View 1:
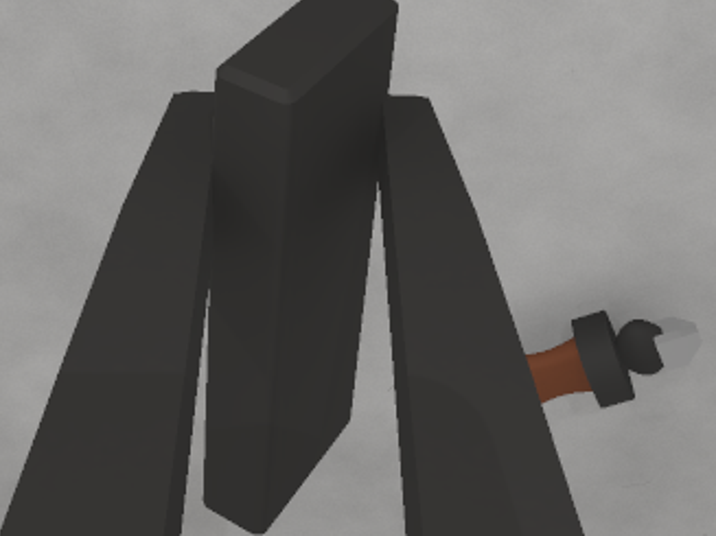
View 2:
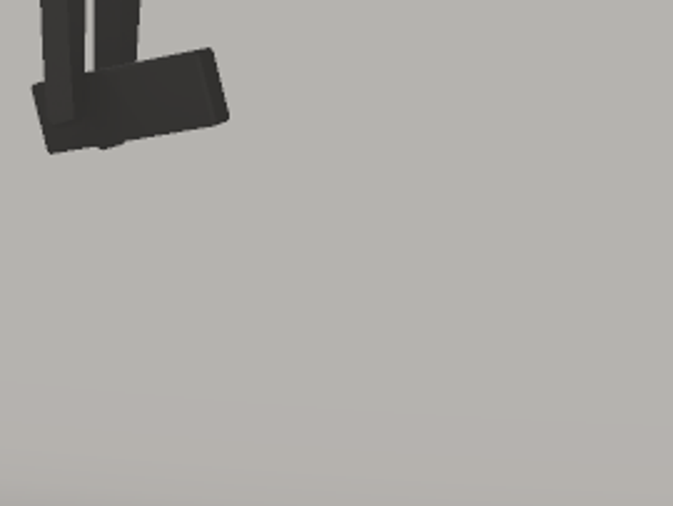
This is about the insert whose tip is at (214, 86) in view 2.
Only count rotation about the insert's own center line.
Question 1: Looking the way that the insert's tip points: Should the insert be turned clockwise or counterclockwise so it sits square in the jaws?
counterclockwise
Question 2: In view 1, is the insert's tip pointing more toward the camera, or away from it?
away
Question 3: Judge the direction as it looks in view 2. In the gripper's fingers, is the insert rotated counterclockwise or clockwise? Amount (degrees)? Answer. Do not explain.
31.2° counterclockwise
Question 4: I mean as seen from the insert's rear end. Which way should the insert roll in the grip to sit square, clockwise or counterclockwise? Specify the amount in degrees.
31.2° counterclockwise
